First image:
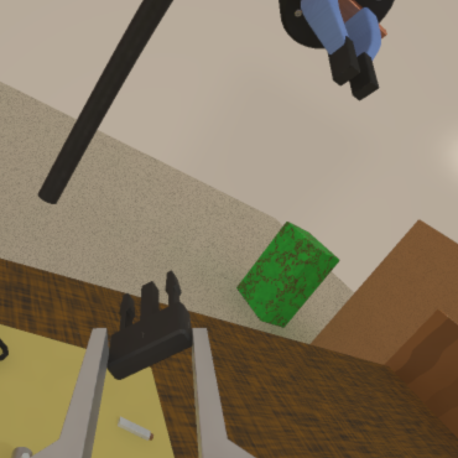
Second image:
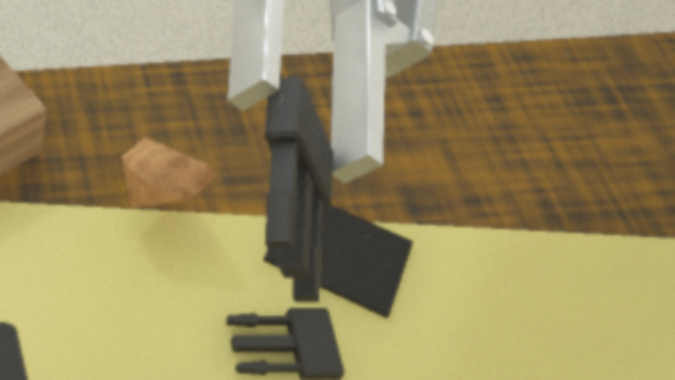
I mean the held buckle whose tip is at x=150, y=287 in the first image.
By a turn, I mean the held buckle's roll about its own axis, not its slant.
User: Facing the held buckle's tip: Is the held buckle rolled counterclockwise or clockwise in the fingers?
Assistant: Clockwise
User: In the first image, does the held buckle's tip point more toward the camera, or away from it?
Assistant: Away
